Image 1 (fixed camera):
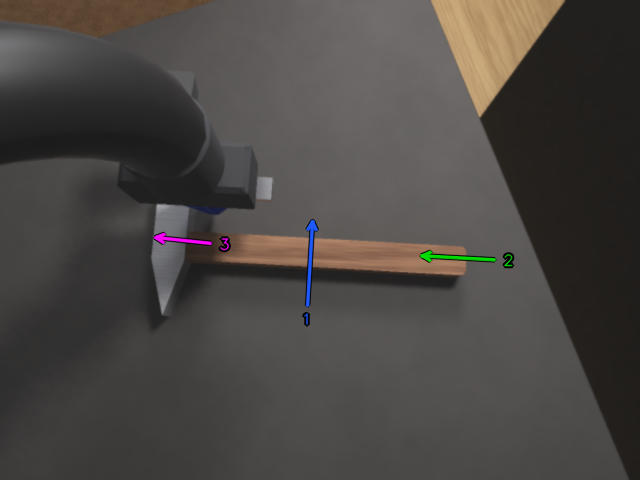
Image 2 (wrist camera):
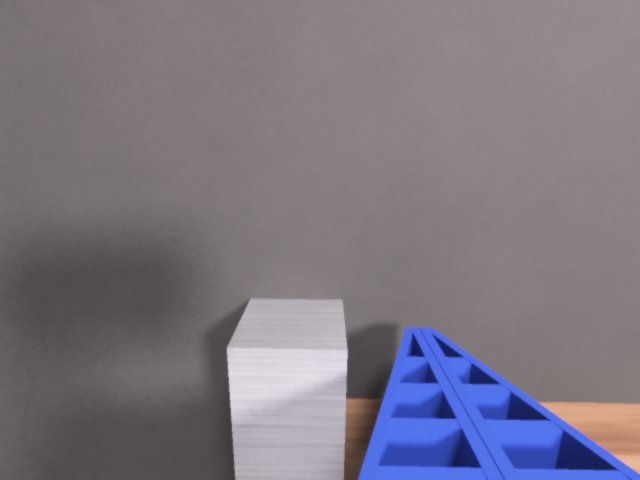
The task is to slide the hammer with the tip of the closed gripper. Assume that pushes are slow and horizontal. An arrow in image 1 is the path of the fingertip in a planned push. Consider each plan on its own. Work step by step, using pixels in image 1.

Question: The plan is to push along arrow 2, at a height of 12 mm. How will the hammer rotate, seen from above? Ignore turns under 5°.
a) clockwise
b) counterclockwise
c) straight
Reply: Center of mass: (193, 243)
Path: (494, 259) to (422, 255)
Looking along the push, its line passes 1 mm right of the center of mass.
That leaves almost no lever to turn it.
Answer: c

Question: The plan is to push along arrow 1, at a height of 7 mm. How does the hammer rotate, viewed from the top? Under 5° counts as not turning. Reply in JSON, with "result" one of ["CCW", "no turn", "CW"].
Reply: Center of mass: (193, 243)
Path: (307, 305) to (312, 221)
Looking along the push, its line passes 106 mm right of the center of mass.
Pushing on the right turns it counterclockwise.
Answer: {"result": "CCW"}
